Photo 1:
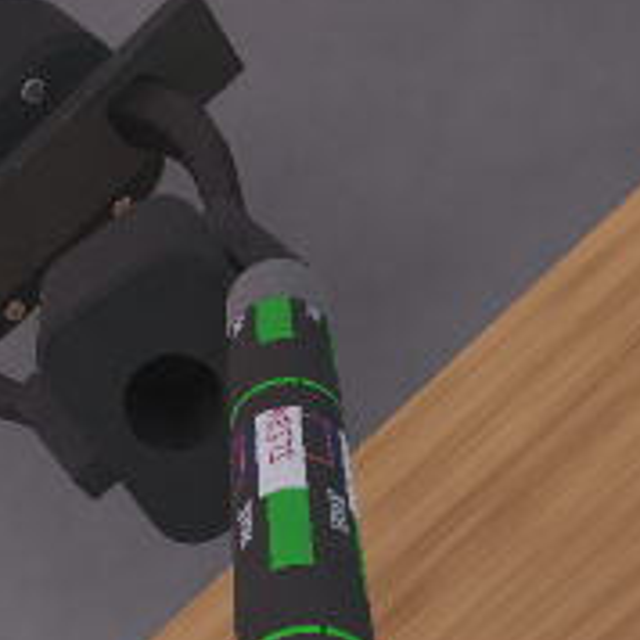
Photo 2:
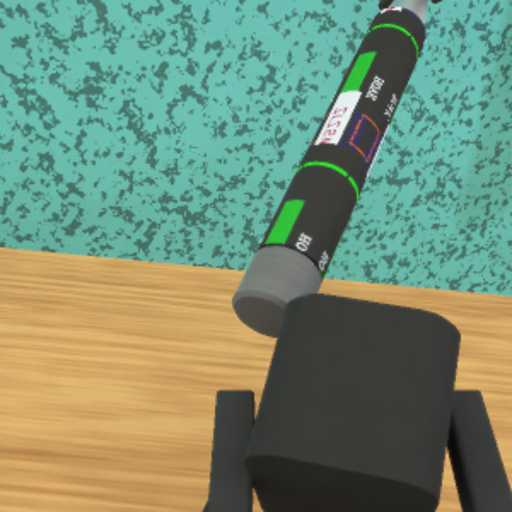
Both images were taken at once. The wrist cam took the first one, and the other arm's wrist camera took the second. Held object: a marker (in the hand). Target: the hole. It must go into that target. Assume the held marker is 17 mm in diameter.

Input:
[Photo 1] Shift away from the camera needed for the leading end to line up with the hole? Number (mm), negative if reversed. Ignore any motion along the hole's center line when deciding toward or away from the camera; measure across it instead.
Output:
13.7

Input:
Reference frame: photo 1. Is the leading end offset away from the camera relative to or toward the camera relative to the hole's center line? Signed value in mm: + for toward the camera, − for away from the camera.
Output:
13.7

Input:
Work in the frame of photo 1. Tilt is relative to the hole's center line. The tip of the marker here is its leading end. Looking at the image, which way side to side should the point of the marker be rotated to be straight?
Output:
Left

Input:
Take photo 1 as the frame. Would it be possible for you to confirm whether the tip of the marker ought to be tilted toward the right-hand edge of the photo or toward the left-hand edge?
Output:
It ought to be tilted toward the left-hand edge.

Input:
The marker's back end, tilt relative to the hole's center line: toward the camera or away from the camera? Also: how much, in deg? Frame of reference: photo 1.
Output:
Away, 7°

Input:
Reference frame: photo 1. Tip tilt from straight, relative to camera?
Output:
7° toward the camera.
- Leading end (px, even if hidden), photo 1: (277, 304)
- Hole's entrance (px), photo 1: (174, 404)
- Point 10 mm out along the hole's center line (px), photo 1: (176, 427)
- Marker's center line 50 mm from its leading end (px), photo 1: (290, 465)
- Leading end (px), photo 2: (265, 318)
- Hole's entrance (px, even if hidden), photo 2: (372, 356)
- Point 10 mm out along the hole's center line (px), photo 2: (379, 317)
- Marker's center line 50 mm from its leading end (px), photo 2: (336, 164)
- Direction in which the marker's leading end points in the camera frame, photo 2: [-0.36, 0.80, -0.47]
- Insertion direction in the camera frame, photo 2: [-0.24, 0.87, -0.44]
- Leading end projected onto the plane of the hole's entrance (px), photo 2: (263, 325)
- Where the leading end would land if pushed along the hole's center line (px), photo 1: (275, 300)
